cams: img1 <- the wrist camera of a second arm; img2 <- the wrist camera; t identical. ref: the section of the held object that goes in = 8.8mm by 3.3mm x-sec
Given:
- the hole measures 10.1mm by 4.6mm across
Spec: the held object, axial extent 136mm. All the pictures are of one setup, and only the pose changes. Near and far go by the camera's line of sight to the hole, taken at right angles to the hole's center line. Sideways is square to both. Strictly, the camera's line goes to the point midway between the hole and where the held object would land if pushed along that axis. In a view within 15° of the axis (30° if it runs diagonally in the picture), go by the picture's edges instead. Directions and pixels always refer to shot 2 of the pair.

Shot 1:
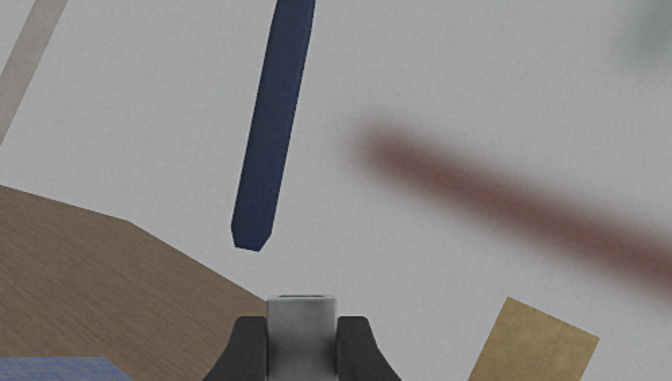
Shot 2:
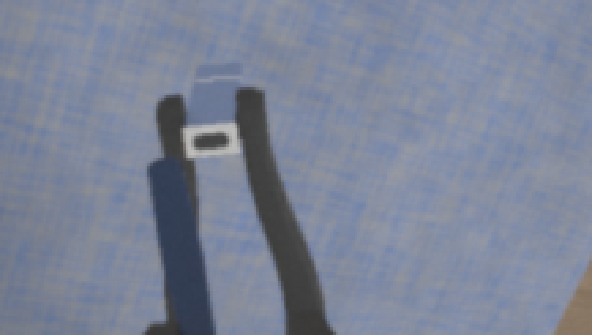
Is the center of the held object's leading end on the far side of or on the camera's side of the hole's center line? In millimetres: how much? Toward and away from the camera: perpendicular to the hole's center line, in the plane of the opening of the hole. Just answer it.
far side, 3.7 mm
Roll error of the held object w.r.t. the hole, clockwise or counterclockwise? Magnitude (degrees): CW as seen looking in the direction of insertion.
0.0 degrees
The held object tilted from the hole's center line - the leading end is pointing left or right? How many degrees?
left, 10.7 degrees
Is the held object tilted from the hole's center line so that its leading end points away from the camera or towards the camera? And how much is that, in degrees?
away, 3.2 degrees
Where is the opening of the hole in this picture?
(210, 141)
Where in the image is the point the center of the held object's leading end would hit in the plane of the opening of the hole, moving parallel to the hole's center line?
(167, 145)
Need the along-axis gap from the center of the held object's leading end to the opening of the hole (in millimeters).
9.8 mm

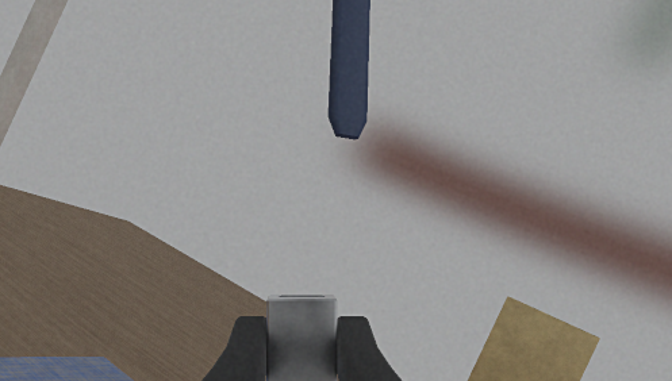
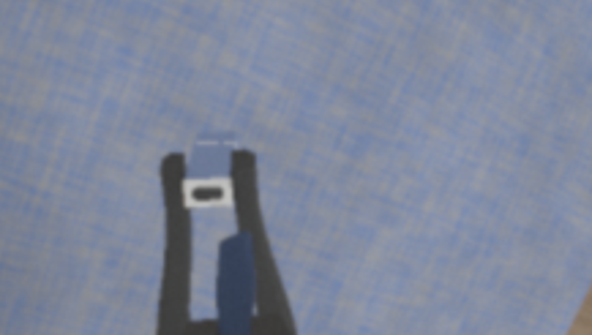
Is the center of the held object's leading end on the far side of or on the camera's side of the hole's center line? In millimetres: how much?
camera's side, 1.7 mm
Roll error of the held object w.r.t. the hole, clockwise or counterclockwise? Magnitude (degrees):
counterclockwise, 17.8 degrees
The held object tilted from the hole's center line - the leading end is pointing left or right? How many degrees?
left, 0.5 degrees
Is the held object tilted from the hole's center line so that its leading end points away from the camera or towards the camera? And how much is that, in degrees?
away, 11.3 degrees
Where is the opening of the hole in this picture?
(207, 193)
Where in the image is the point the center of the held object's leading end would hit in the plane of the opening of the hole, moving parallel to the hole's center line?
(239, 192)
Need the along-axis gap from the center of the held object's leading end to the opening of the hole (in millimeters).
33.6 mm

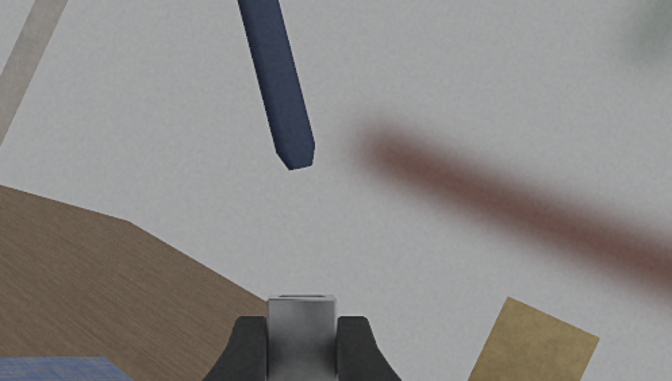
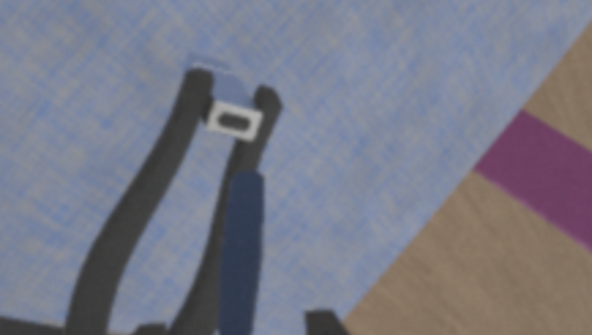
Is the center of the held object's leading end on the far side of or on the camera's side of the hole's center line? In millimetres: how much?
far side, 3.0 mm
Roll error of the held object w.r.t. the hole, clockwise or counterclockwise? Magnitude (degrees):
counterclockwise, 25.2 degrees
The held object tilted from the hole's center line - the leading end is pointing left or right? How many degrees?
right, 11.2 degrees
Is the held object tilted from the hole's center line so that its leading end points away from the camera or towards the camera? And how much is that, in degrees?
away, 9.1 degrees
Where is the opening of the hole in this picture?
(234, 122)
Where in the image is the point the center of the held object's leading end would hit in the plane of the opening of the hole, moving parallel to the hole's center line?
(228, 135)
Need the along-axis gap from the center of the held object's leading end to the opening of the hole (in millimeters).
26.5 mm
